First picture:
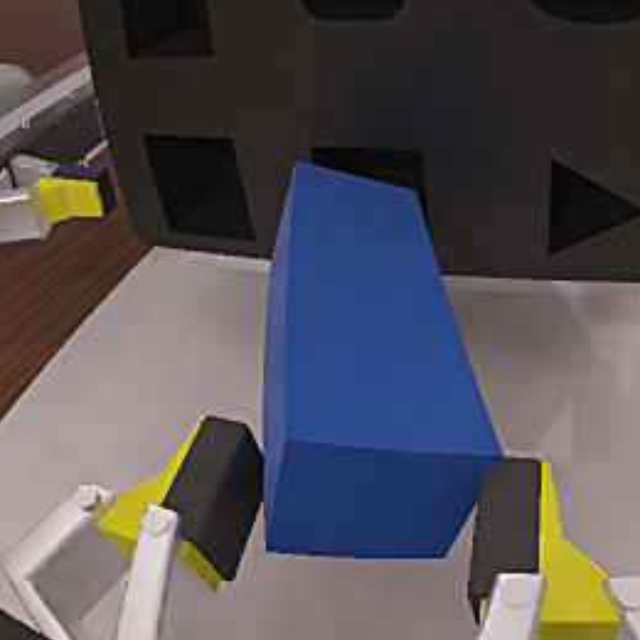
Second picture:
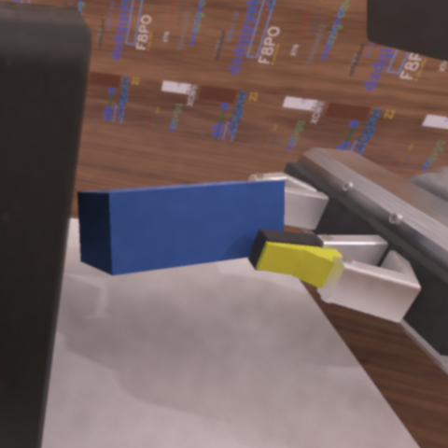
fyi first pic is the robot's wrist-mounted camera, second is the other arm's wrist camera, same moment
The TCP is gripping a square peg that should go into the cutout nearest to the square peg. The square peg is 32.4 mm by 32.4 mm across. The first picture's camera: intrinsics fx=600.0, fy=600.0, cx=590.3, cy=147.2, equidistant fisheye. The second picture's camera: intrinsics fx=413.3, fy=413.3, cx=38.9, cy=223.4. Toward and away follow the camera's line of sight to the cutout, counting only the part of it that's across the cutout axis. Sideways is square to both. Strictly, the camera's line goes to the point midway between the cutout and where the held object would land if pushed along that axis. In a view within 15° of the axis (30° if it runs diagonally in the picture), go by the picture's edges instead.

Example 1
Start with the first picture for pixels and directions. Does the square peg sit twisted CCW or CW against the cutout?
It sits twisted 24° CW.
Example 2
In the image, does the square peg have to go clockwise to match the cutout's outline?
No.
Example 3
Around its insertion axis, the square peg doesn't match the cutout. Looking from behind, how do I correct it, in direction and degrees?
Counter-clockwise by 24°
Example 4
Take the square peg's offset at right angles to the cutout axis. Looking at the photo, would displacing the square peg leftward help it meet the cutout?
No
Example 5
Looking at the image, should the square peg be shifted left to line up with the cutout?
No
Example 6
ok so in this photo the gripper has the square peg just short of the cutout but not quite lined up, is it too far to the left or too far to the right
too far to the left
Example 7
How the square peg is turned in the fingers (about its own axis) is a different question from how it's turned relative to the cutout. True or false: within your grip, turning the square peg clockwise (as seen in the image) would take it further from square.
True
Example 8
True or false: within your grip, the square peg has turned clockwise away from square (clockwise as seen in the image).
True
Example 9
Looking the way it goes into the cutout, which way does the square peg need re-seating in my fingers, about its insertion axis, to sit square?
Counterclockwise
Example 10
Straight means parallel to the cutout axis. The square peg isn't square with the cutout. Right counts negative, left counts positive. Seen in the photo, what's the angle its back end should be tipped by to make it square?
17°
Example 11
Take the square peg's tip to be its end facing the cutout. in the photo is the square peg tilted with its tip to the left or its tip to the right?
left
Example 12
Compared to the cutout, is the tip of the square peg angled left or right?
Left.
